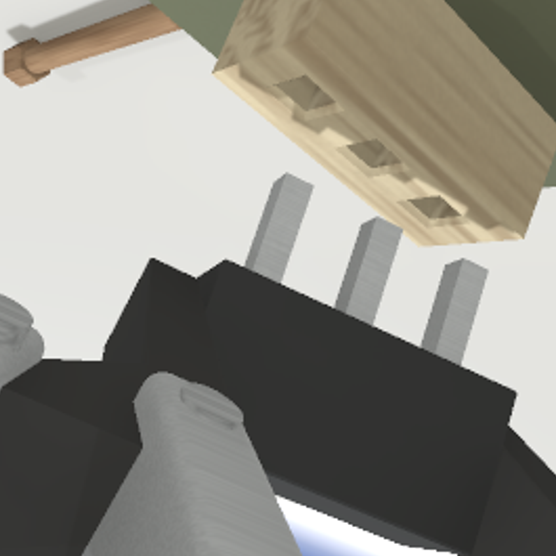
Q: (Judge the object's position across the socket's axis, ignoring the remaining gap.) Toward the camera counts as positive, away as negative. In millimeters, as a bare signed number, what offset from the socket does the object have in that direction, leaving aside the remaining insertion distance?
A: -4

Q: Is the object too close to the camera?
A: No.

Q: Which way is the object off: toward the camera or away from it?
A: Away from the camera, 4 mm.

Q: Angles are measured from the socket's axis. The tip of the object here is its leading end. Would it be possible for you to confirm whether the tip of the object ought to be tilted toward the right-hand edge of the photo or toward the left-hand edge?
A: It ought to be tilted toward the right-hand edge.

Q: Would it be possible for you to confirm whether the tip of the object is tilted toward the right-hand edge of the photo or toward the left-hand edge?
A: It is tilted toward the left-hand edge.

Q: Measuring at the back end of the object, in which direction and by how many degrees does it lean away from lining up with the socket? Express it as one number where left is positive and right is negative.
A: -3°

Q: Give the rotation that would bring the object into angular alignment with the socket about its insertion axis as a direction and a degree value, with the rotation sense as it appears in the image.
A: clockwise 19 deg

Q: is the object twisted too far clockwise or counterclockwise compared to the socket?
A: counterclockwise

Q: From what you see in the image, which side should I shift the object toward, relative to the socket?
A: The left

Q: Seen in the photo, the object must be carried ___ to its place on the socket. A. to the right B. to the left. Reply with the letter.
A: B

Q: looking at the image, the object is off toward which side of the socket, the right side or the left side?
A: the right side
